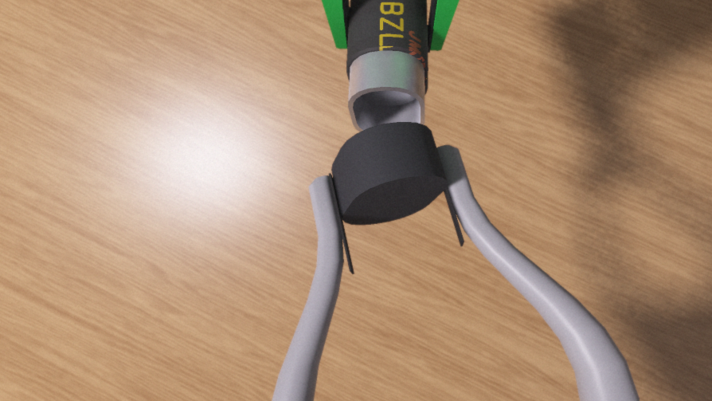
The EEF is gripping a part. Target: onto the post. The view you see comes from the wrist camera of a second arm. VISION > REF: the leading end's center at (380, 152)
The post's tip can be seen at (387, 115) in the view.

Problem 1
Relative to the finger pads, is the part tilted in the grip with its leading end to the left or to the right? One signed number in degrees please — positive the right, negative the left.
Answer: 0

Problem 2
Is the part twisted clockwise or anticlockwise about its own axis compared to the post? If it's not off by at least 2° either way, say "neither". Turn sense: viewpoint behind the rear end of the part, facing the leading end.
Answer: clockwise

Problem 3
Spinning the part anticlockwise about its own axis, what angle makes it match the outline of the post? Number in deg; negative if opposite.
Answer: 24

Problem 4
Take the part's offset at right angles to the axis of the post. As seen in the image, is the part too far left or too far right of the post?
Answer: Too far left

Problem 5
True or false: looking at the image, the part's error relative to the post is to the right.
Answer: False

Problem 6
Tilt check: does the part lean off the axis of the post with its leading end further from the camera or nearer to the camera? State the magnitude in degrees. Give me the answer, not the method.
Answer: 0°

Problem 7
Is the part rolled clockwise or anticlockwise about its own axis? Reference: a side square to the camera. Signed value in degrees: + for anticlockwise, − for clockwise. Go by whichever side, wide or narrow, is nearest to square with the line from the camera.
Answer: -25

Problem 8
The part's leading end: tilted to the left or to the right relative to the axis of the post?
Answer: left

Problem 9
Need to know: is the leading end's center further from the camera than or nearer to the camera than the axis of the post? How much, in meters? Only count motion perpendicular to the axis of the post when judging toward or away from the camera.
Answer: further, 0.0054 m

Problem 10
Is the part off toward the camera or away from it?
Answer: away

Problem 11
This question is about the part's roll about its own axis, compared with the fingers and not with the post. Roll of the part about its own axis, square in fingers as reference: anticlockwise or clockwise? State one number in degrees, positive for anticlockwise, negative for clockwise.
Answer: -24
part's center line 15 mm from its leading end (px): (392, 197)
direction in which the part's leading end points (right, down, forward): [-0.23, -0.90, 0.36]
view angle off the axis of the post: 60°
